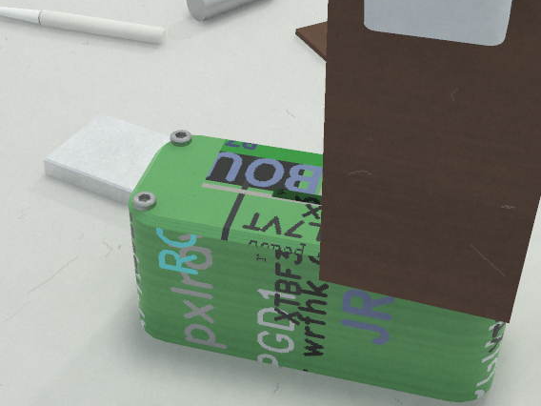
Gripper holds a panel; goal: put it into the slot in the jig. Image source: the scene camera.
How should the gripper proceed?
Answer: Tilt the panel's top 5° away from the camera, pivoting on its tip. Turn it 3° counterclockwise, as seen from its top. Shift the panel 14.4 mm left and 33.4 mm away from the camera. Then guide it straight in.

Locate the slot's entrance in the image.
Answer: [354, 205]

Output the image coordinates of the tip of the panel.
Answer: [412, 297]

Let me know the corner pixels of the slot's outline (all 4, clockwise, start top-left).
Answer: [274, 187], [440, 215], [438, 224], [271, 196]

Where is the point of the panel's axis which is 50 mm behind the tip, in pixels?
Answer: [439, 99]

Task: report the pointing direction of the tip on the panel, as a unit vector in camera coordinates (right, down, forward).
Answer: [0.04, 0.74, 0.67]

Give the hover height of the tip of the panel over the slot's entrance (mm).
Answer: 5.2 mm

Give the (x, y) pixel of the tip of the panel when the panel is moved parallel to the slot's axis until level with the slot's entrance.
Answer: [410, 315]

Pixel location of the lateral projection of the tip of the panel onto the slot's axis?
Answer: [355, 188]
